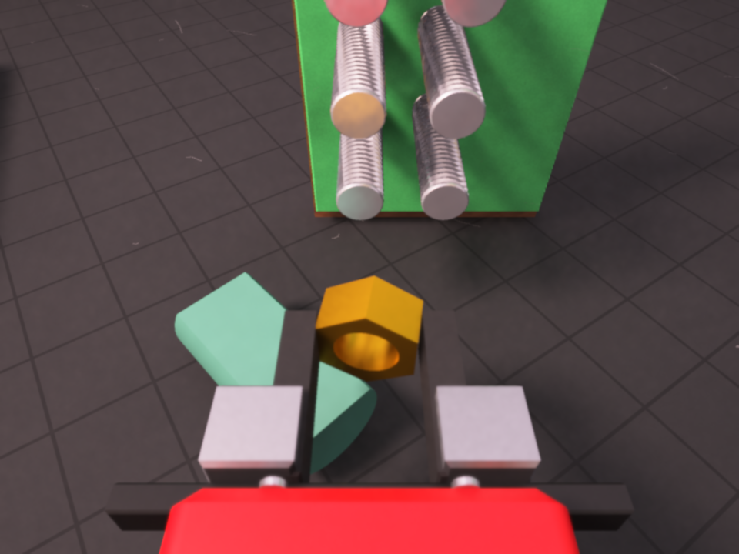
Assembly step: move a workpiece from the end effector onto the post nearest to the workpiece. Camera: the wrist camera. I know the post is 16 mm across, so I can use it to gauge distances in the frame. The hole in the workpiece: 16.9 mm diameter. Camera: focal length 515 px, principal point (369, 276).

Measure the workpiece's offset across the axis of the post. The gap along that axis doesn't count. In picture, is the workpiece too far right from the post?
Yes

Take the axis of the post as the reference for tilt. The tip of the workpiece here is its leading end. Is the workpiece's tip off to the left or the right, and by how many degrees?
The right, 9.4°

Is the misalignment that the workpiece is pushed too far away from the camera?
Yes
